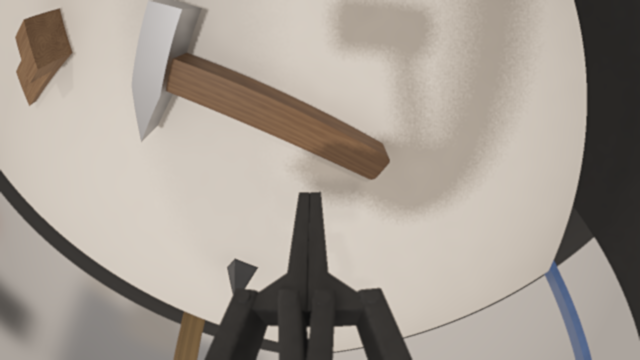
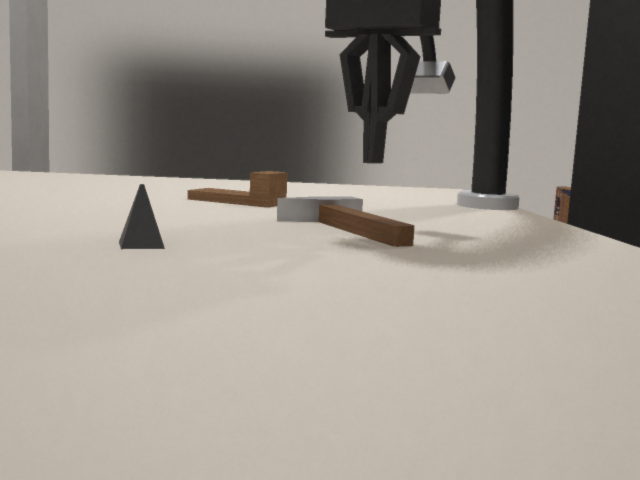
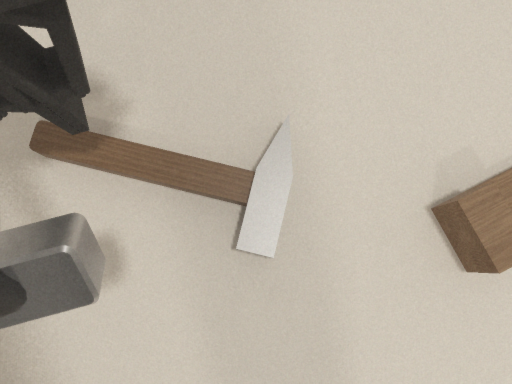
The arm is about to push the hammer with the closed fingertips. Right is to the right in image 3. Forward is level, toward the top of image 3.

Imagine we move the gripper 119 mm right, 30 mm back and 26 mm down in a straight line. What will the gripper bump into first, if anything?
Nothing
